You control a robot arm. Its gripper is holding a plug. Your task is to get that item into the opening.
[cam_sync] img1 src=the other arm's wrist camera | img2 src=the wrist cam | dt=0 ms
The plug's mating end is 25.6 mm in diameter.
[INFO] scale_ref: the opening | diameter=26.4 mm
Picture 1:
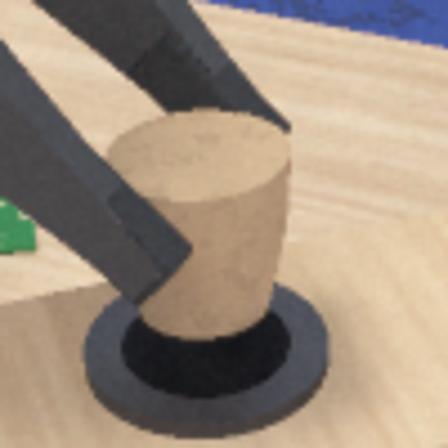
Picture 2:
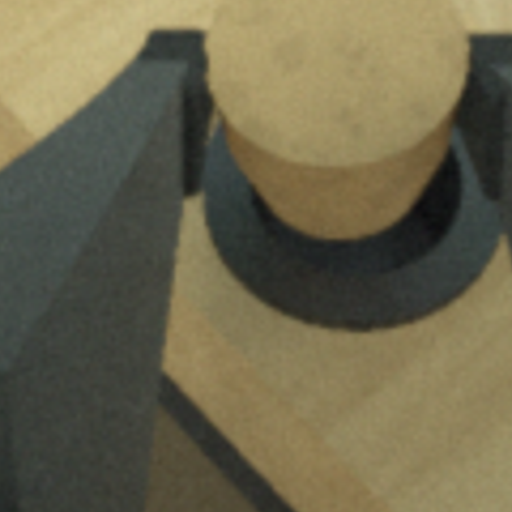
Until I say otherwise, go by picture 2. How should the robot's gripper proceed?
Tilt the plug's rear end 3 degrees to the right and 4 degrees further from the camera, pivoting on its lower end. Move the plug 2 mm to the right and 1 mm further from the camera. Then push it straight in.
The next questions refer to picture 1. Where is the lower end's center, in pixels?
(204, 302)
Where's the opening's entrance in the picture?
(205, 344)
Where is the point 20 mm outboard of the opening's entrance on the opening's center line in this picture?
(203, 234)
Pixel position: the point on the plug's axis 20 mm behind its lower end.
(198, 184)
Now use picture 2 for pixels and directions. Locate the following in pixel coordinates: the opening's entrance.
(356, 179)
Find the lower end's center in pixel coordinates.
(340, 162)
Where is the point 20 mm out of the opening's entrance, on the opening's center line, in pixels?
(366, 87)
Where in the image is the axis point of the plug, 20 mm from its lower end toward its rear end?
(337, 73)
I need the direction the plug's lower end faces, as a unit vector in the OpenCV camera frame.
[0.07, 0.52, 0.85]
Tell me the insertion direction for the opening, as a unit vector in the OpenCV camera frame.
[0.01, 0.57, 0.82]
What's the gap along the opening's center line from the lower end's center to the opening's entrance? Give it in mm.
6 mm
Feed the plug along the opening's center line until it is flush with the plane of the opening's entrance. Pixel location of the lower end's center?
(338, 188)
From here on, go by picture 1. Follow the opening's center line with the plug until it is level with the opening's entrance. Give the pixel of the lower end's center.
(204, 333)
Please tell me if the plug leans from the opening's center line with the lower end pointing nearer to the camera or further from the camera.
nearer
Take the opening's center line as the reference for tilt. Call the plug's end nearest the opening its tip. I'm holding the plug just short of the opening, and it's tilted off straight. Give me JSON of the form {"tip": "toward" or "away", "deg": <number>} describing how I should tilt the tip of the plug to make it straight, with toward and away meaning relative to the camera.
{"tip": "away", "deg": 5}
